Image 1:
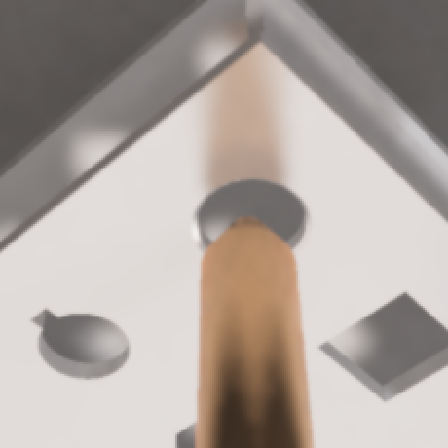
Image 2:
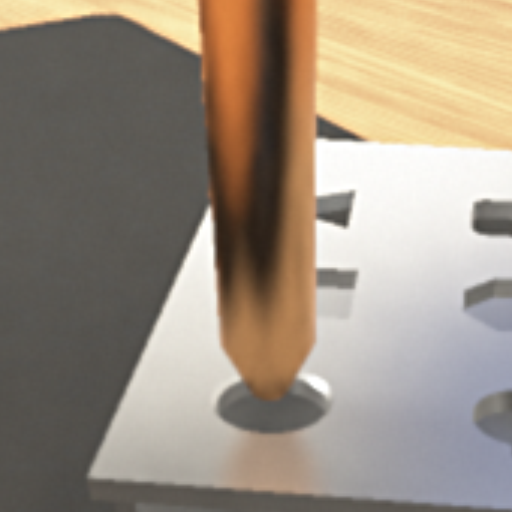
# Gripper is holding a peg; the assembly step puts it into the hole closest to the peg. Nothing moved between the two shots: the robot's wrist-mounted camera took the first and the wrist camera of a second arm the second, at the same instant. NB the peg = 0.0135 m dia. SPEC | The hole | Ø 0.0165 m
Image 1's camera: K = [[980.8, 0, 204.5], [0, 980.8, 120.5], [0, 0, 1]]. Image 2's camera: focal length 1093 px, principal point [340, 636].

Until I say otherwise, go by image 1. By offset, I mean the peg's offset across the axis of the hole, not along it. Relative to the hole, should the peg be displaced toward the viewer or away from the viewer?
Away from the viewer

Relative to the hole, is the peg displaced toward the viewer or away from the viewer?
Toward the viewer

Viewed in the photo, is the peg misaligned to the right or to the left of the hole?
Left

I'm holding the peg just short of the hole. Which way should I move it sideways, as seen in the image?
Right.
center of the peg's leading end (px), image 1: [247, 231]
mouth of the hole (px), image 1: [251, 226]
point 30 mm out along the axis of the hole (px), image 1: [258, 379]
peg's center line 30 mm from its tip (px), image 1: [252, 388]
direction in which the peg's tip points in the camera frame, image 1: [0.01, -0.54, 0.84]
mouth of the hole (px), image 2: [272, 399]
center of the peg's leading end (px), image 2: [269, 390]
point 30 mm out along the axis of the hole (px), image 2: [266, 196]
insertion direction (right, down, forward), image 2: [-0.02, 0.72, 0.69]
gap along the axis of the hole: 2.4 mm
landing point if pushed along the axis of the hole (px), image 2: [269, 404]
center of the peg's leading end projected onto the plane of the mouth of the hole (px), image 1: [246, 220]
